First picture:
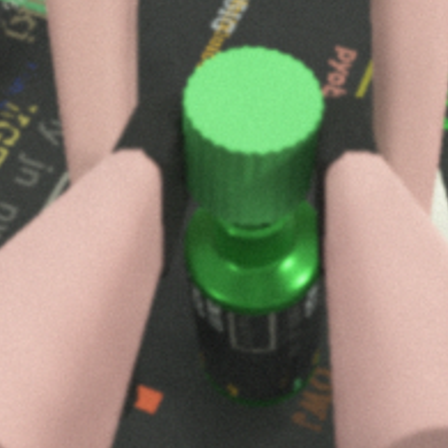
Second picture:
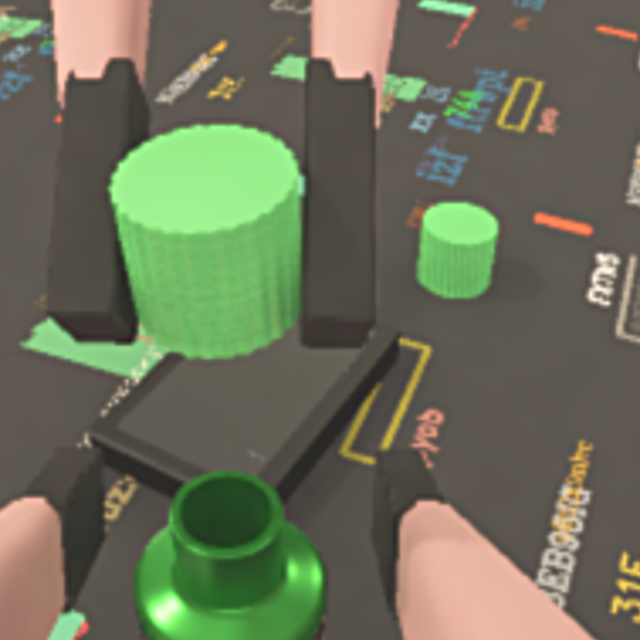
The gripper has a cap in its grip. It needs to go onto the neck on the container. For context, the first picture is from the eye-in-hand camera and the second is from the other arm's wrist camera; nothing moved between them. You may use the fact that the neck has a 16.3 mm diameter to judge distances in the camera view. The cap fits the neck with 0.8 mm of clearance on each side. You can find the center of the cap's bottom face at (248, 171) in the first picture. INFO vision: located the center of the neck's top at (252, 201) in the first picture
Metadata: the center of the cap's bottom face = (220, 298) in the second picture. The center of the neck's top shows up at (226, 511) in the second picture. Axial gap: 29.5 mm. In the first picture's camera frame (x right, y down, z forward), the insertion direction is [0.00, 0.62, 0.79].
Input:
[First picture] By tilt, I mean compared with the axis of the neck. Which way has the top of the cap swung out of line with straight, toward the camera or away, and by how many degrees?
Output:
Away from the camera, 4°

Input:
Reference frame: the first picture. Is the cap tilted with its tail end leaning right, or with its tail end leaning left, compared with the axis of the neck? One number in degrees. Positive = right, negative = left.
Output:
4

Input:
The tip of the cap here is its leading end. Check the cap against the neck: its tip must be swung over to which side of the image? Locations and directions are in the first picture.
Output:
Right

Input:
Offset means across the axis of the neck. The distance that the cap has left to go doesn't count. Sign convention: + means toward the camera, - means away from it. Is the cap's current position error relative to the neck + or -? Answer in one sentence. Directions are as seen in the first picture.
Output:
The error is +.

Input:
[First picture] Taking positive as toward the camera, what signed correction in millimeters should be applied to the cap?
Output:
-12 mm
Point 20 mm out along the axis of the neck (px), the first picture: (249, 146)
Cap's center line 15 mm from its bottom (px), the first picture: (252, 116)
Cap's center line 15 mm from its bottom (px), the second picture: (207, 206)
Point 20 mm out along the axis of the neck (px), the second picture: (221, 412)
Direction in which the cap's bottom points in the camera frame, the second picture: [0.07, 0.65, 0.75]
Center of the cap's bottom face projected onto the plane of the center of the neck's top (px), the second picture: (227, 452)
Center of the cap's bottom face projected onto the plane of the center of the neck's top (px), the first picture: (253, 252)
